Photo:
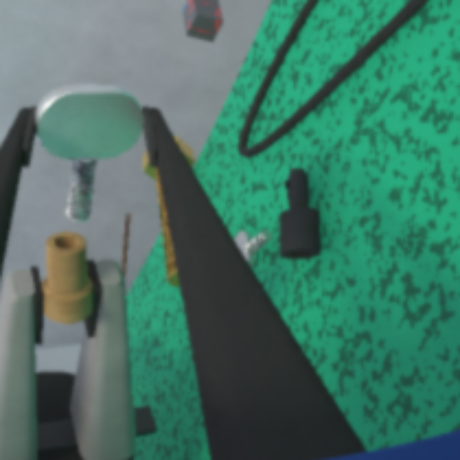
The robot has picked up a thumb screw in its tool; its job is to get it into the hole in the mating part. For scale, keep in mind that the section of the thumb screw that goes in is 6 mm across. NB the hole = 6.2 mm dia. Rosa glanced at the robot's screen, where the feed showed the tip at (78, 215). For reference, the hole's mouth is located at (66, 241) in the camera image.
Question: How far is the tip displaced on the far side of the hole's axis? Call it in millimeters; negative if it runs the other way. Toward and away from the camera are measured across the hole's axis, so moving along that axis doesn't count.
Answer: -3.9

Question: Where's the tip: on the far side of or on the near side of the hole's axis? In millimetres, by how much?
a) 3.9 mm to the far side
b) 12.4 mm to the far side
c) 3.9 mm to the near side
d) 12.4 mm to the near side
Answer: c

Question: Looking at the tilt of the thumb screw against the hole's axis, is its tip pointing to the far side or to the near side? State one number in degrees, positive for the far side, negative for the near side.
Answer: +4

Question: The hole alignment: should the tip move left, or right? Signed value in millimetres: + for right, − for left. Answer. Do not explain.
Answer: -3.2

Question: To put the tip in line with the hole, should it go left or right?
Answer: Left

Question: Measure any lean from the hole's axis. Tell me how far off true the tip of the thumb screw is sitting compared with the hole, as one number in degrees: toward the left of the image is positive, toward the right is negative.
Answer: 6°

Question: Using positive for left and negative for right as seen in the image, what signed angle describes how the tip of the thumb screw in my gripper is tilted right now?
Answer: 6°

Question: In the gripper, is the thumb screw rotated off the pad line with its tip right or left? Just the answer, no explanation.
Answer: Left
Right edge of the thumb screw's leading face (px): (90, 216)
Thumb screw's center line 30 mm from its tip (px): (91, 107)
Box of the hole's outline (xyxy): [54, 235, 78, 248]
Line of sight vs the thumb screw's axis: 55 degrees
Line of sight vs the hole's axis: 56 degrees

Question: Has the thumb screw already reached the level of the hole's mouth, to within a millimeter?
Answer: No
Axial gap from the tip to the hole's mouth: 10.6 mm
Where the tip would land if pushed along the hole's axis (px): (78, 250)
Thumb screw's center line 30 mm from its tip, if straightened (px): (77, 103)
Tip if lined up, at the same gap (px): (65, 207)
